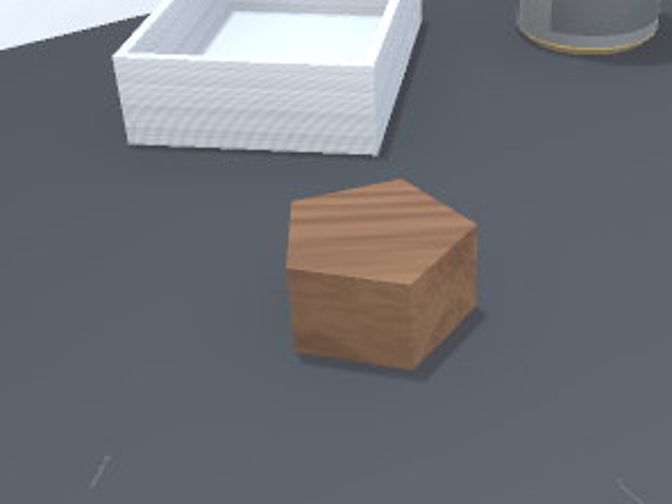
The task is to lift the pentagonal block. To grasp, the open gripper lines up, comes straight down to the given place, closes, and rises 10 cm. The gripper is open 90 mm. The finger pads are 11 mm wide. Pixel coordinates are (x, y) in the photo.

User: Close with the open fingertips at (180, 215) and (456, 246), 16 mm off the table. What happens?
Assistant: A finger hits the pentagonal block on the way in.
